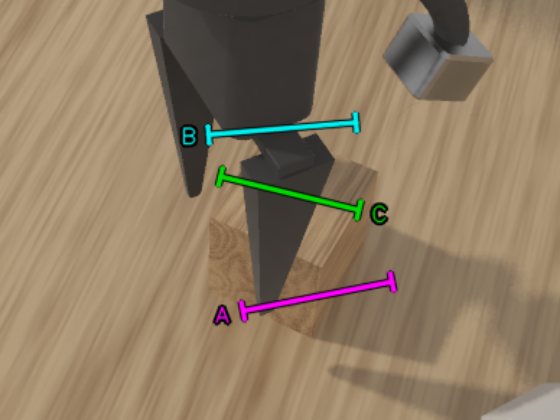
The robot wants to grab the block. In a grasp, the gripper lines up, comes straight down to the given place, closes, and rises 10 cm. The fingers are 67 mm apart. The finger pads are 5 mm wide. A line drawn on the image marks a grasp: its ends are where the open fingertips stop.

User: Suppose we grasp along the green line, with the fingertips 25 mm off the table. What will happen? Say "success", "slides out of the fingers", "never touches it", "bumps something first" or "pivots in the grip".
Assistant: bumps something first
